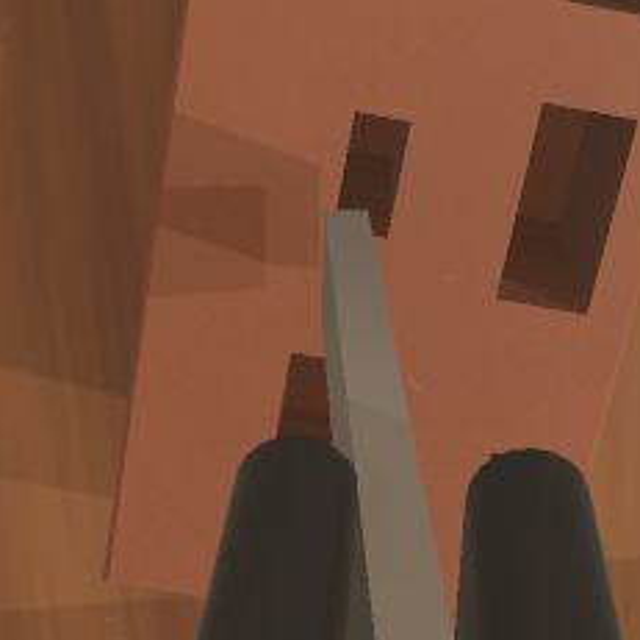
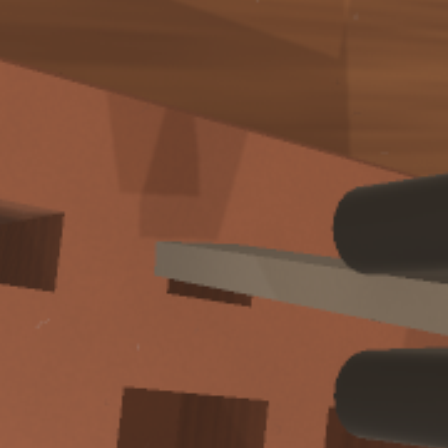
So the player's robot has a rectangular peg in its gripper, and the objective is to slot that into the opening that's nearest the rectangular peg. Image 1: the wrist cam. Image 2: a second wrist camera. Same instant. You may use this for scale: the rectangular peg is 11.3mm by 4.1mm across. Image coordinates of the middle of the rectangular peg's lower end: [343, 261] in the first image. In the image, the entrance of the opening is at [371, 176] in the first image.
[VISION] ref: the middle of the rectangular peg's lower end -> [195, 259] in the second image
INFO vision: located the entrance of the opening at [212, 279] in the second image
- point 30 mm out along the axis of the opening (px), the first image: [356, 320]
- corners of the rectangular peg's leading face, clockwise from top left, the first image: [324, 208], [367, 208], [362, 313], [320, 313]
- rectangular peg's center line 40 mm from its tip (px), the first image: [383, 542]
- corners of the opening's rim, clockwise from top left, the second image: [172, 249], [255, 265], [251, 307], [166, 293]
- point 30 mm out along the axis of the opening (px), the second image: [355, 271]
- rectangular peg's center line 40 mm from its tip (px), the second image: [406, 294]
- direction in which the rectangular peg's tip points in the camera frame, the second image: [-0.60, -0.13, 0.79]
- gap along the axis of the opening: 6.6 mm
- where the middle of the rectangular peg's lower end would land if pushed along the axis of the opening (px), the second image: [169, 261]
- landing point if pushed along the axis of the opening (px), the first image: [347, 233]
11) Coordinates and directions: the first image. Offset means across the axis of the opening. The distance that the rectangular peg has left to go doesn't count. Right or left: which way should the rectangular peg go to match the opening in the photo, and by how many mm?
Right, 1.7 mm
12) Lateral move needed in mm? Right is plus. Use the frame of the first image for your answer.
1.7 mm
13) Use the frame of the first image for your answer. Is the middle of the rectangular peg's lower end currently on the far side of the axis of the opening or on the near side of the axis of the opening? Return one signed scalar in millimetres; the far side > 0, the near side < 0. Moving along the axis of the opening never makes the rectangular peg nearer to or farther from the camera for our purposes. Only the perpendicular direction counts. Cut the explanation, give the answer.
6.5
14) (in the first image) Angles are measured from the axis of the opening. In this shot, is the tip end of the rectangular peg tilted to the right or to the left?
It's tilted to the left.
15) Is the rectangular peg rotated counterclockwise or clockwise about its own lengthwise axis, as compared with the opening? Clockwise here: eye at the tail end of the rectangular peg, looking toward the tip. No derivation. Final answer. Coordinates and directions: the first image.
counterclockwise
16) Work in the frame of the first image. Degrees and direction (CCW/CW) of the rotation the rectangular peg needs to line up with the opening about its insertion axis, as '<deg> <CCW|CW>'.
8 CW
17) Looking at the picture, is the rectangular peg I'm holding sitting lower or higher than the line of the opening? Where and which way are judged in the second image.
higher
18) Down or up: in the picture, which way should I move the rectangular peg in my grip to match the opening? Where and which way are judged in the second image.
down
